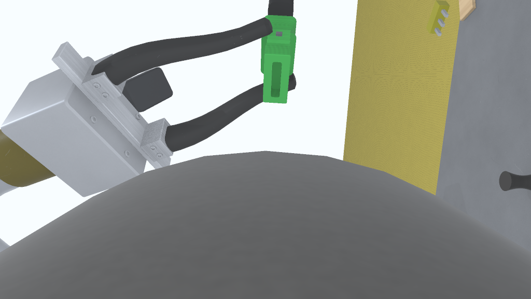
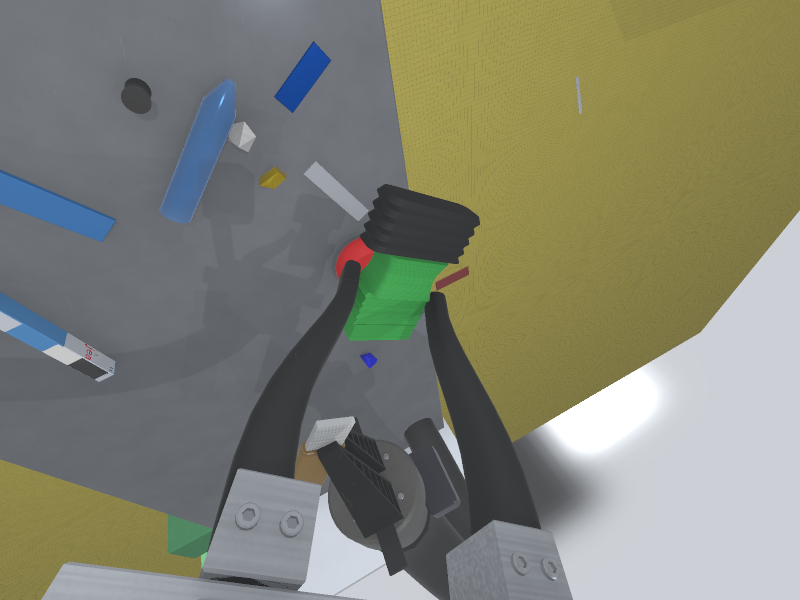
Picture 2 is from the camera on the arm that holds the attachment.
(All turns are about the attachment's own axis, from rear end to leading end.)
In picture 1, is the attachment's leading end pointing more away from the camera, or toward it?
toward

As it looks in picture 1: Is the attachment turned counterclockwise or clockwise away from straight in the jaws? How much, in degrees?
clockwise, 25°

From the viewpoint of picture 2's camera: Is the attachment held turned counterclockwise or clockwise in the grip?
counterclockwise

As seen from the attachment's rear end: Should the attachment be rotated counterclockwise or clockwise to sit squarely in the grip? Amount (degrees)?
clockwise, 25°
